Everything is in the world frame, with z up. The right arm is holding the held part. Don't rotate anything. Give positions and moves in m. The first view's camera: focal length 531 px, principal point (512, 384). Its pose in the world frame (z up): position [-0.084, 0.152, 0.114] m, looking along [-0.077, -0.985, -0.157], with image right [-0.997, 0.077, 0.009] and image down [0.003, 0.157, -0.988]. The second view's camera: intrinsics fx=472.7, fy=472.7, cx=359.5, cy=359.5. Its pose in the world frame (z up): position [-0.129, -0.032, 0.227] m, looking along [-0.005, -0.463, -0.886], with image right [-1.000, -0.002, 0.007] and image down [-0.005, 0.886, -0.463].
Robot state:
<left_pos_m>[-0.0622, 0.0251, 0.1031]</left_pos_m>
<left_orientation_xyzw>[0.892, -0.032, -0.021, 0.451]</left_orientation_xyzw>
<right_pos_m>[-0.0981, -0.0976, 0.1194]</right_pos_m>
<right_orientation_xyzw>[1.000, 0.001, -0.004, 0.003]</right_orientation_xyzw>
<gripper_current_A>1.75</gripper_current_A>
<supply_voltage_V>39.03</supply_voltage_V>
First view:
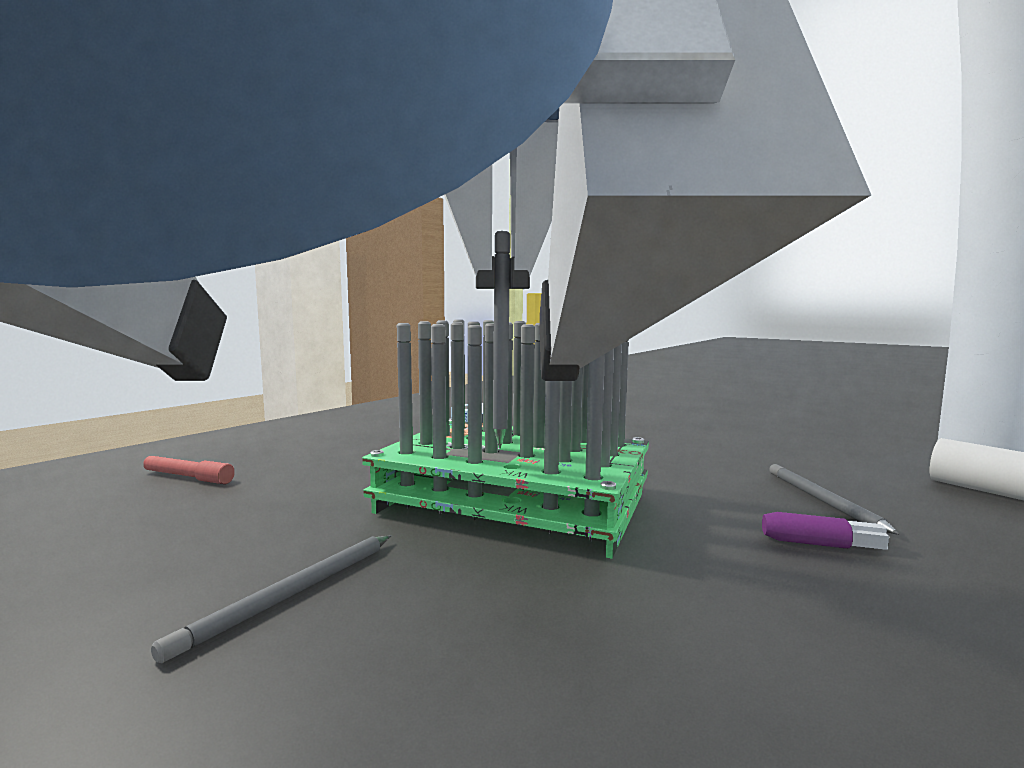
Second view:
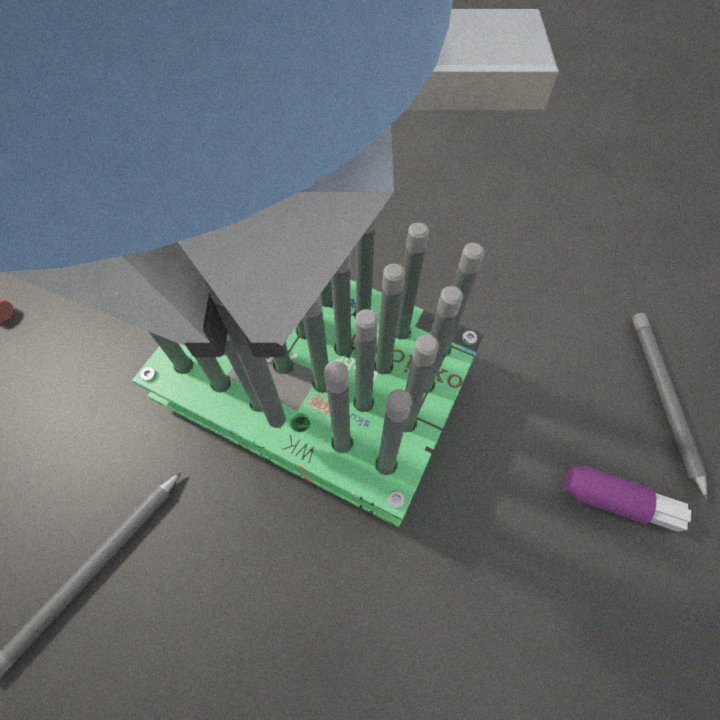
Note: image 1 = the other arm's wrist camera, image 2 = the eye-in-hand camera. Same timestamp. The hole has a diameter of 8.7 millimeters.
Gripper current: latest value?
1.75 A

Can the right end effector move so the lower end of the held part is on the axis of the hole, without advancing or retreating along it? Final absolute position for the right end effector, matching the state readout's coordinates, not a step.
[-0.1045, -0.1044, 0.1194]
